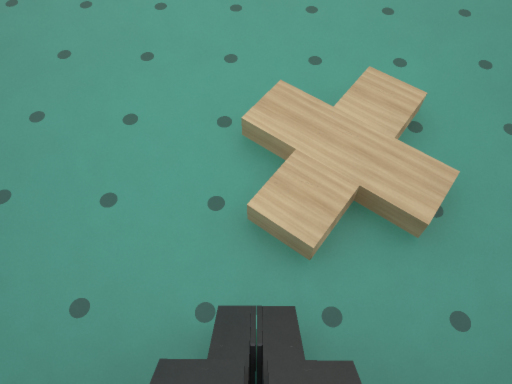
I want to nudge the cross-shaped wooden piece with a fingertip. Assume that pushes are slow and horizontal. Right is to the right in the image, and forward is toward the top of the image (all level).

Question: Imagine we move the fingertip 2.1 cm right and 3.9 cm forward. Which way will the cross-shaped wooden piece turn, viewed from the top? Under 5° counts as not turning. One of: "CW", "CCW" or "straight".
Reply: straight

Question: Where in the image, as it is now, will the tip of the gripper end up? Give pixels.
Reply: (311, 219)

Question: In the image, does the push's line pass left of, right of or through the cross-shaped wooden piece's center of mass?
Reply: Through it
